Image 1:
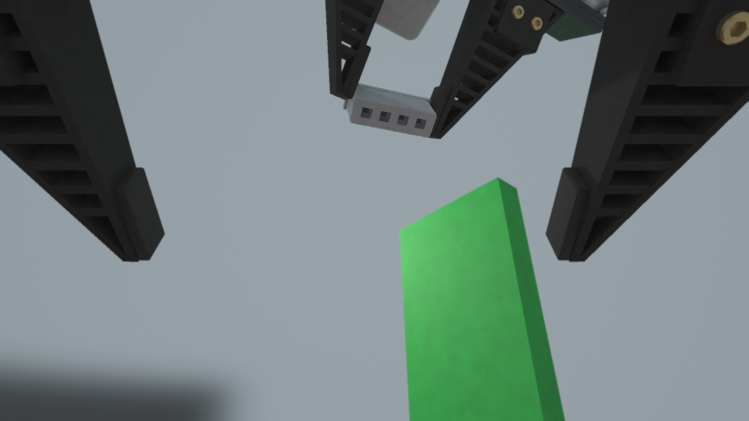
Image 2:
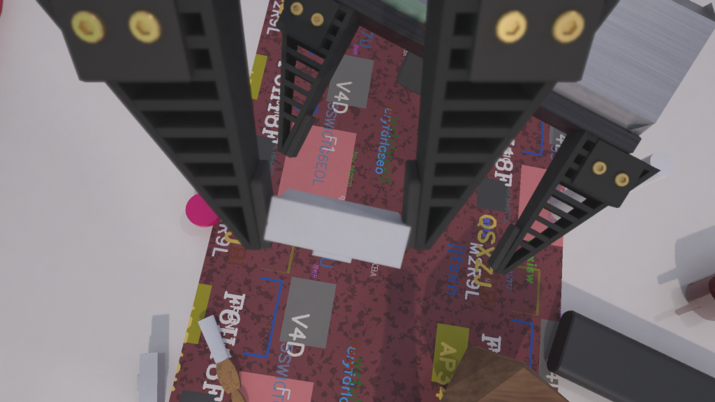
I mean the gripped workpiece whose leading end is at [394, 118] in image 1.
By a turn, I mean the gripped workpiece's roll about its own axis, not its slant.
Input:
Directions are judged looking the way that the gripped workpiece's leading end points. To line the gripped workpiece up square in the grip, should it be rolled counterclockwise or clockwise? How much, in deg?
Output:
Counterclockwise, 13°
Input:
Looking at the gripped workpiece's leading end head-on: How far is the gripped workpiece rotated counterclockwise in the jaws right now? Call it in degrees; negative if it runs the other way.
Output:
13
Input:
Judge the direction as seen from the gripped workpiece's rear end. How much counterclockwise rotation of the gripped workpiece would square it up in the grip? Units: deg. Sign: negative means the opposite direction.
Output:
13
